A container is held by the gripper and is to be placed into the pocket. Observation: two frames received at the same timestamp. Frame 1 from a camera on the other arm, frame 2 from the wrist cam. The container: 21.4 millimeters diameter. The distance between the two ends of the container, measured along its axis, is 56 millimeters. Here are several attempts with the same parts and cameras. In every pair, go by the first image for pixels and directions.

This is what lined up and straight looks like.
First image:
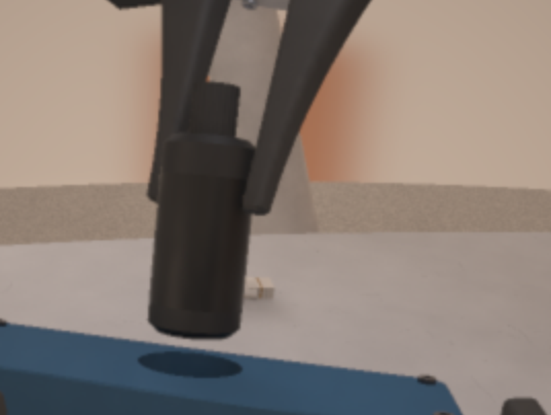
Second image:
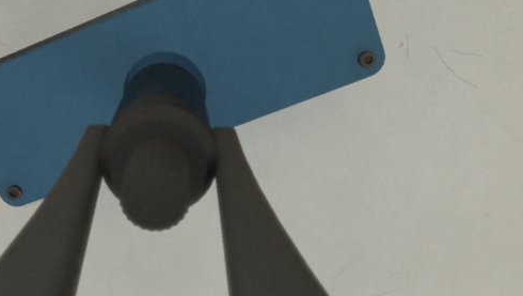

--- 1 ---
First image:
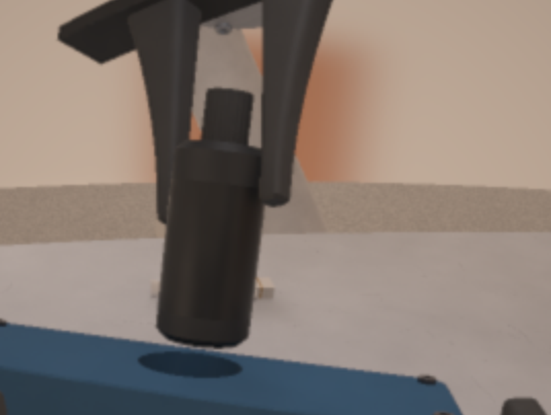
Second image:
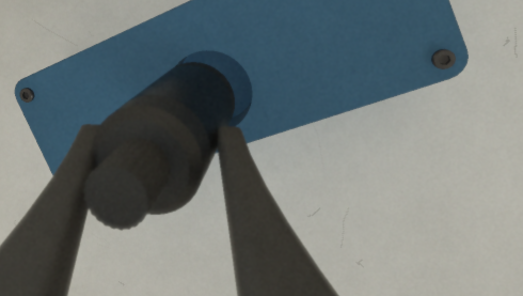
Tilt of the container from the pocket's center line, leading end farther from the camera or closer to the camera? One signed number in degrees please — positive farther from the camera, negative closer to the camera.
0
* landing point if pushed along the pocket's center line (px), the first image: (199, 365)
